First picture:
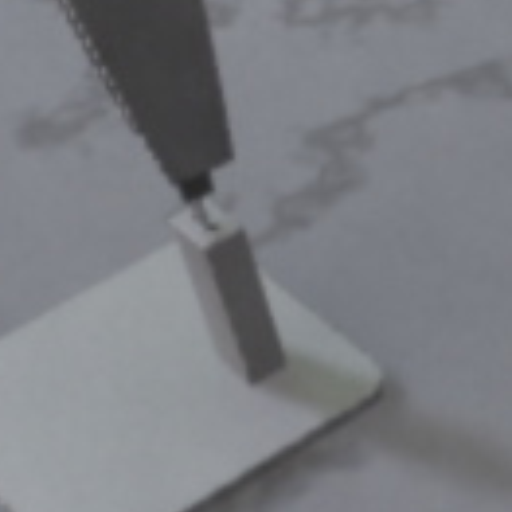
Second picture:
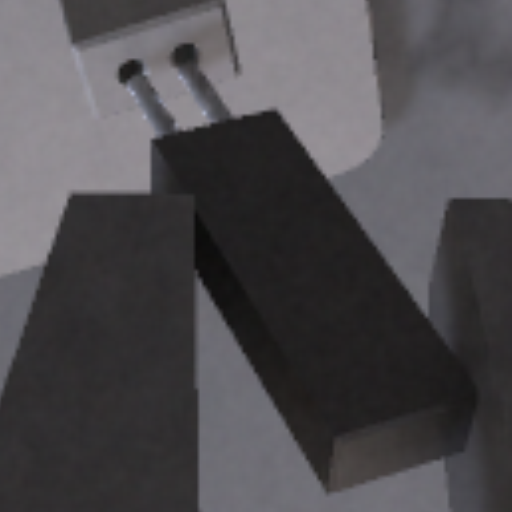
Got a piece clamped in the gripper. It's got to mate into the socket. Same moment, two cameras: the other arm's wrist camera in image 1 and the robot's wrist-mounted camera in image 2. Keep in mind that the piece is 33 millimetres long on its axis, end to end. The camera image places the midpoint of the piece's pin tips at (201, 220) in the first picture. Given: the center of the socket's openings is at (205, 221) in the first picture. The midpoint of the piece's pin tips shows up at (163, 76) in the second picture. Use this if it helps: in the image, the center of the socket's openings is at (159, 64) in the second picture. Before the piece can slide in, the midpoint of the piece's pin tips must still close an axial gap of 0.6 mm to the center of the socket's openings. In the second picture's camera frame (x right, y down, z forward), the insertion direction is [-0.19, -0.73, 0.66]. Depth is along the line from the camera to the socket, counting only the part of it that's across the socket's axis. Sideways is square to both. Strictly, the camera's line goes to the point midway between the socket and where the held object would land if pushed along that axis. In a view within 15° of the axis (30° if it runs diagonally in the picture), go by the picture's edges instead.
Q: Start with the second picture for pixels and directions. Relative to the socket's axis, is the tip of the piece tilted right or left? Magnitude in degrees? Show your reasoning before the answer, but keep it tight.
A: Tip at (163, 76)
30 mm back along its center line: (382, 411)
If it were straight, that would be at (282, 440)
The difference has a component of 104.2 px right
At about 19.83 px/mm, that's 104.2 / 19.83 = 5.3 mm
Its rear end leans asin(5.3 / 30) = 10° that way, so its tip points left
=> Left, 10 degrees
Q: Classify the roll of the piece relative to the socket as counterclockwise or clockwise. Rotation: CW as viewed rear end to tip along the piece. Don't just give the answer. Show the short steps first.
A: Across its tip, its midline runs from (127, 85) to (197, 68)
Matched to the socket, that would run from (128, 91) to (197, 61)
So it's rolled about 13° clockwise
=> Clockwise
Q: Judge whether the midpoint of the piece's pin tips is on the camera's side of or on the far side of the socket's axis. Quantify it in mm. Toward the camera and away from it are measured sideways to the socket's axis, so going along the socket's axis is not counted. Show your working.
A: The second picture: tip at (163, 76), socket at (159, 64)
The first picture: tip at (201, 220), socket at (205, 221)
Let g be the gap along the axis, d the offset away from the second picture's camera, and s the offset to the right in the second picture
s ≈ 0.0 mm
In the second picture it looks 0.8 mm out along the axis: 0.63 g + 0.78 d = 0.8
In the first picture it looks 0.4 mm out along the axis: 0.82 g - 0.22 d - 0.53 s = 0.4
Solving: g = 0.6 mm, d = 0.5 mm
=> Far side, 0.5 mm
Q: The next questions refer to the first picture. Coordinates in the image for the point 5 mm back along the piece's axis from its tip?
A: (194, 195)
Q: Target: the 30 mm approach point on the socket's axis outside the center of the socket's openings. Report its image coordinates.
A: (144, 41)
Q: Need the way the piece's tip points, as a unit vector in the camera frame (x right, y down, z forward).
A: [0.02, 0.66, 0.75]
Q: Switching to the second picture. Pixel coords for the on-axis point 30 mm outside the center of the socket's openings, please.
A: (277, 425)
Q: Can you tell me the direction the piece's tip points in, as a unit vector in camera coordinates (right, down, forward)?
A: [-0.36, -0.68, 0.64]
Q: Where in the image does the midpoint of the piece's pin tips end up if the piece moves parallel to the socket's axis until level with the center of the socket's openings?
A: (161, 71)
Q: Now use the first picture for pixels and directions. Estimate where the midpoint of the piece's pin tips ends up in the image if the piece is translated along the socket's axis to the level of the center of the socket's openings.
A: (202, 223)
